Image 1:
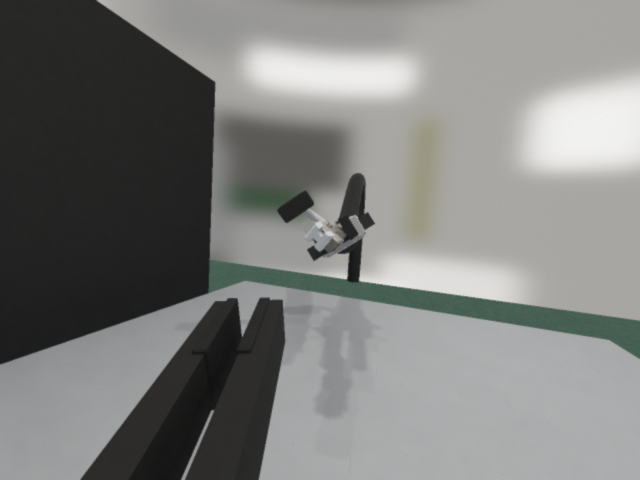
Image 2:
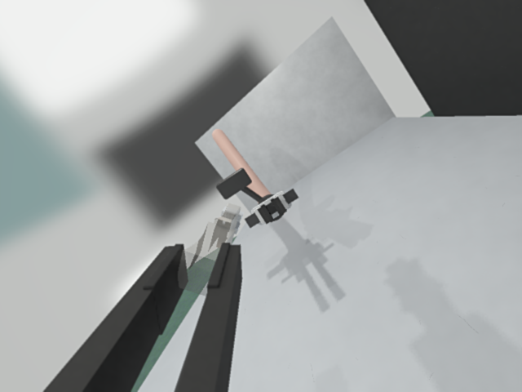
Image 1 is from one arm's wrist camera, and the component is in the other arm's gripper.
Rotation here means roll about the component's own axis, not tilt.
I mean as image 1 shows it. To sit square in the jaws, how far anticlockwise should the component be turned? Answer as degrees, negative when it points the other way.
-18

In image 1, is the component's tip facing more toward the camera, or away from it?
Toward

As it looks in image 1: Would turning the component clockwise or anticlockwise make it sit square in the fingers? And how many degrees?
Clockwise, 18 degrees
